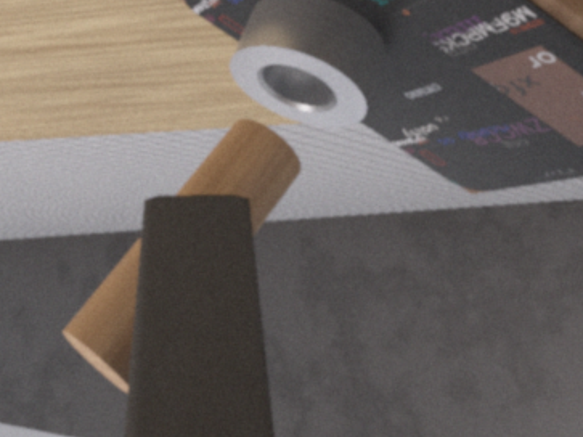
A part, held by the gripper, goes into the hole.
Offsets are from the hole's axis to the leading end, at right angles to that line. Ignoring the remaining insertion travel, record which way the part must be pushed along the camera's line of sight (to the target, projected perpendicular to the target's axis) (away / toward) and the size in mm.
Away, 6.4 mm

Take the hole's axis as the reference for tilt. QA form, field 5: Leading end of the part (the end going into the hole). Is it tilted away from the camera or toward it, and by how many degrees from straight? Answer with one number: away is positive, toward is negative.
3°

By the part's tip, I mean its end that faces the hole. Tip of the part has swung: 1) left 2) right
2

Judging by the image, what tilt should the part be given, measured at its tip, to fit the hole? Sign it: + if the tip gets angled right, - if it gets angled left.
-14°

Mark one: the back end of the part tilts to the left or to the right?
left
